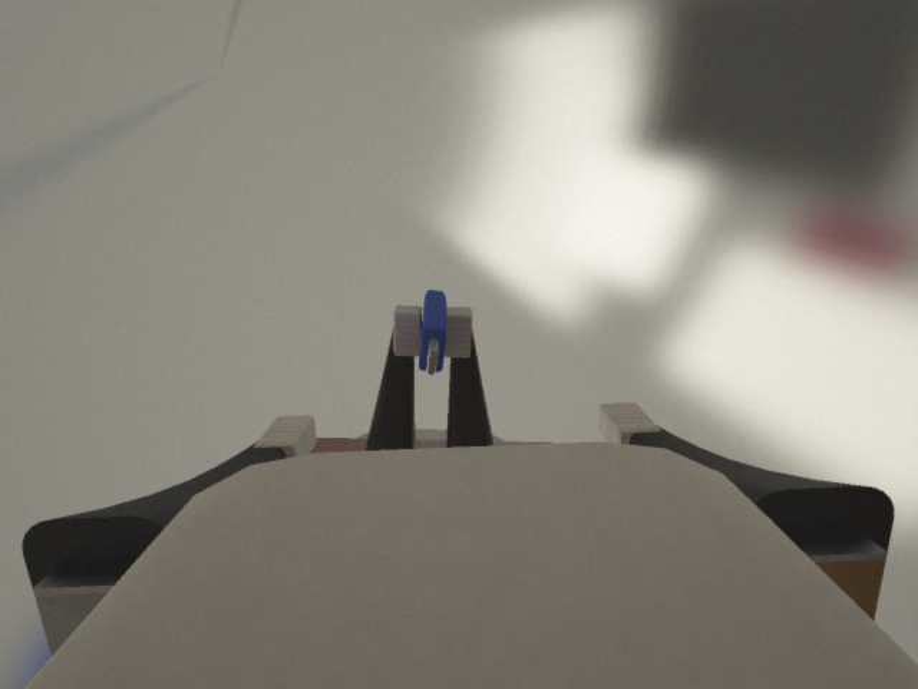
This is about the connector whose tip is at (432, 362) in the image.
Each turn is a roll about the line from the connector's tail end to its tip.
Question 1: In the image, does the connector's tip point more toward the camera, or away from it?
Toward
